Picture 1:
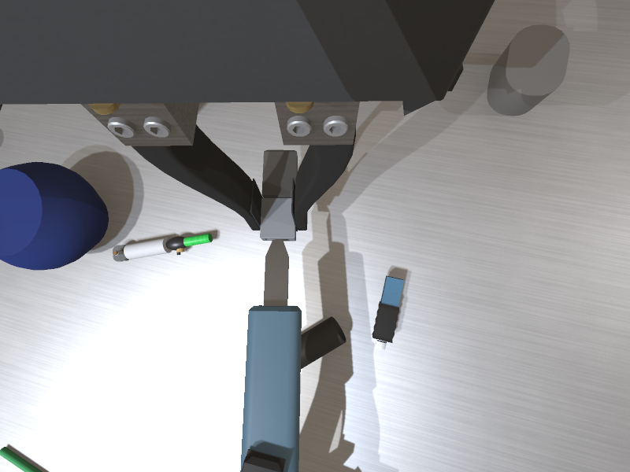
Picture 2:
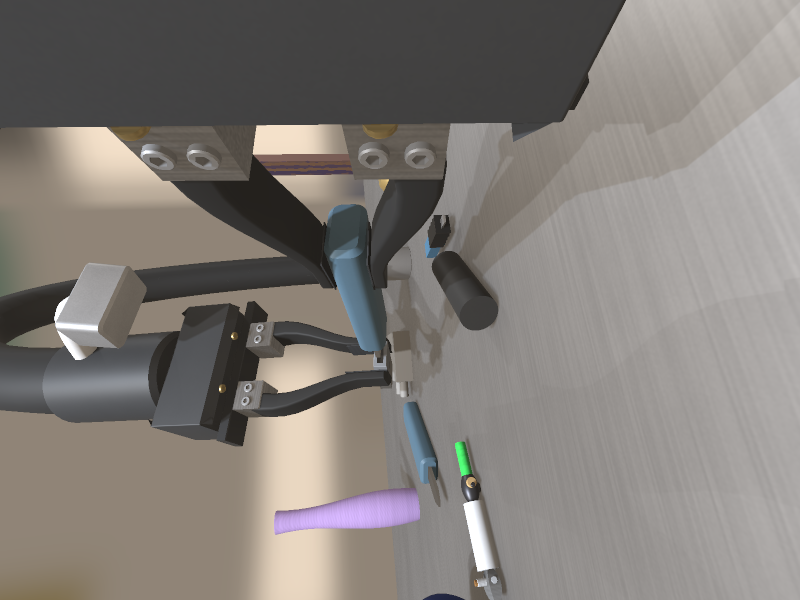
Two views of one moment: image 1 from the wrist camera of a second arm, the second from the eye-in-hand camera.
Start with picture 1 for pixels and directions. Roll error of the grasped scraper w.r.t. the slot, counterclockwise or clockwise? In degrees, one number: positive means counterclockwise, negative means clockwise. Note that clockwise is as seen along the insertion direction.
0

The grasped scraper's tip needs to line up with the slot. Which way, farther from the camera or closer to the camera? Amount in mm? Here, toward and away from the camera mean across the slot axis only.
0 mm
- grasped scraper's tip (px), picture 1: (277, 239)
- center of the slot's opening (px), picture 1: (278, 239)
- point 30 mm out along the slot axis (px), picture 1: (276, 304)
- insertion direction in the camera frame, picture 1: [0.01, -0.98, 0.19]
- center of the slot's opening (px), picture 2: (380, 353)
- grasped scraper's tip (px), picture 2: (379, 353)
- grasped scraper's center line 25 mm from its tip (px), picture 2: (374, 335)
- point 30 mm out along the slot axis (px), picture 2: (374, 331)
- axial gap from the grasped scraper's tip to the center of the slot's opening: 0 mm
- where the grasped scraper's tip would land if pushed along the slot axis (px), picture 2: (379, 353)
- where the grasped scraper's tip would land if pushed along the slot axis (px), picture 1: (277, 239)
